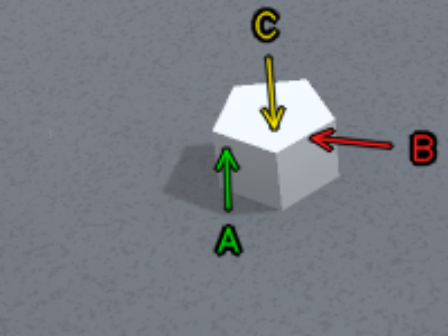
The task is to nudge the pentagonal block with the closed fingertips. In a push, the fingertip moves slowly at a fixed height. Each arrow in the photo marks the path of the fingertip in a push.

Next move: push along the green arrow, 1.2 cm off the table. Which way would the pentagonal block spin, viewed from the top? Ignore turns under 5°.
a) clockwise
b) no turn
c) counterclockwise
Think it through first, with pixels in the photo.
The push goes from (228, 208) to (226, 150).
In the photo, it goes mostly up.
The center of mass is at (275, 141).
The push's line passes left of the center of mass.
Pushing up, left of the center of mass, turns it clockwise.
Answer: a
